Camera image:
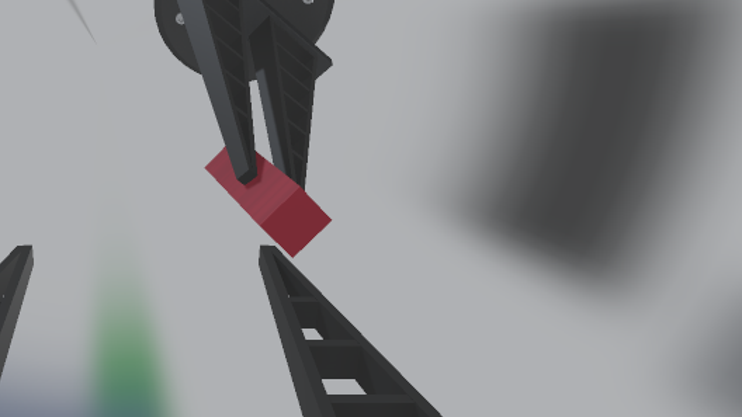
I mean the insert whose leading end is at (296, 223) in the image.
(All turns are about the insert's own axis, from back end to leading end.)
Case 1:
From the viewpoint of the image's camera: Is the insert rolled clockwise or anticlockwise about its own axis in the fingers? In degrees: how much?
Clockwise, 8.4°
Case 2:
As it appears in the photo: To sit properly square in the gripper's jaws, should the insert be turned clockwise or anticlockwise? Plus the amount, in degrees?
Anticlockwise, 8.4°
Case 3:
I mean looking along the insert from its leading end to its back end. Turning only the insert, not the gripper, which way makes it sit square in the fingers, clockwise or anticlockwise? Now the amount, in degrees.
Anticlockwise, 8.4°
